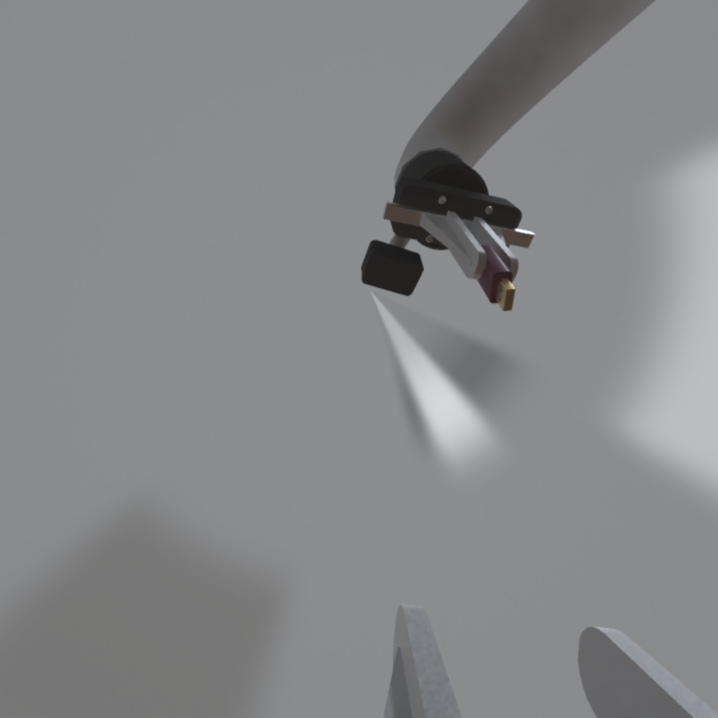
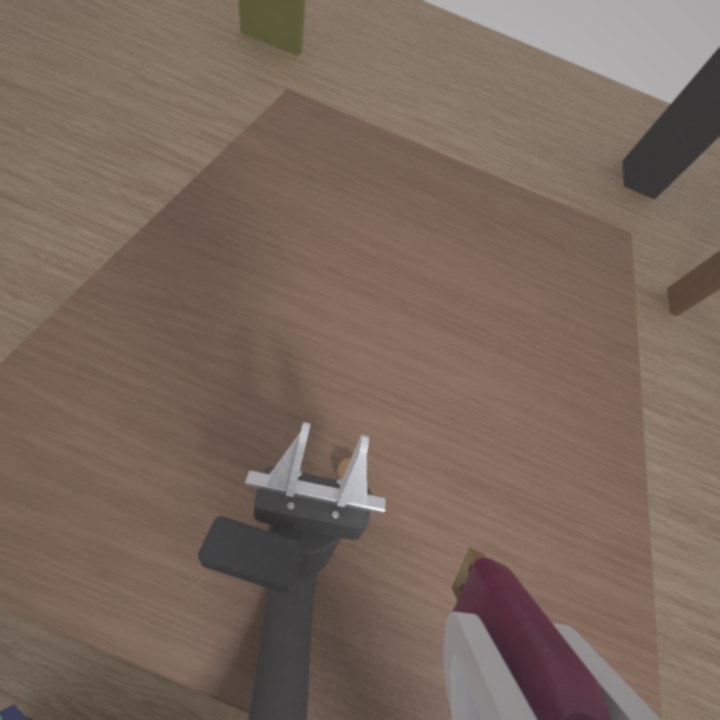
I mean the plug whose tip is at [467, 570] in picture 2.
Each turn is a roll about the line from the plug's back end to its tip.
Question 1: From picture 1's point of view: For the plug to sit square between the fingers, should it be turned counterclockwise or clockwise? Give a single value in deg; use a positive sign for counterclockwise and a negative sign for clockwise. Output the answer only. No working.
-18
